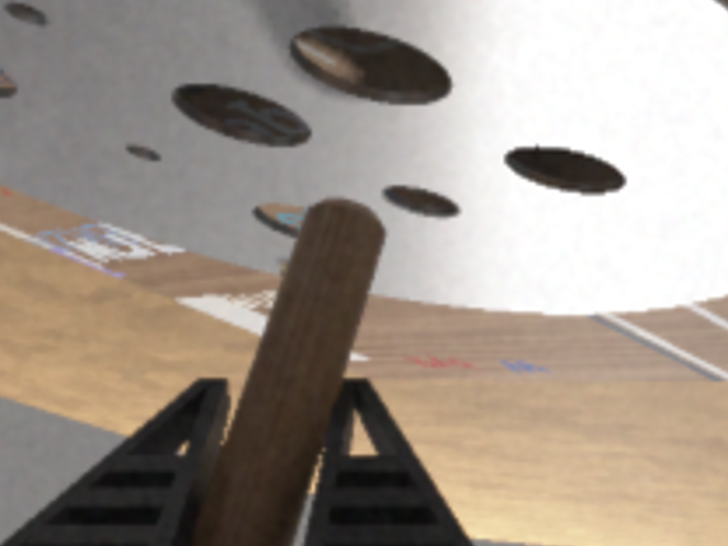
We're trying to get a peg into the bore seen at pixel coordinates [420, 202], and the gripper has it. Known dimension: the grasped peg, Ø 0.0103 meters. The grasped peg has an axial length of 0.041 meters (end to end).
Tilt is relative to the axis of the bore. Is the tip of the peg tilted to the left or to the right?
The tip is tilted to the right.

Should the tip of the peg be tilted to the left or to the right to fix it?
The tip should be tilted to the left.

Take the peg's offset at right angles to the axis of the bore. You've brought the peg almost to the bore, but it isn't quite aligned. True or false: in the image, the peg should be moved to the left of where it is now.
False

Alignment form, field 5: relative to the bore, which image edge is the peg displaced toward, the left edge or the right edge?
Left edge

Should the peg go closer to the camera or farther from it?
Farther

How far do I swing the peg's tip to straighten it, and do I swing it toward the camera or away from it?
4°, toward the camera

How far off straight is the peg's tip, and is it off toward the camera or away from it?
4°, away from the camera
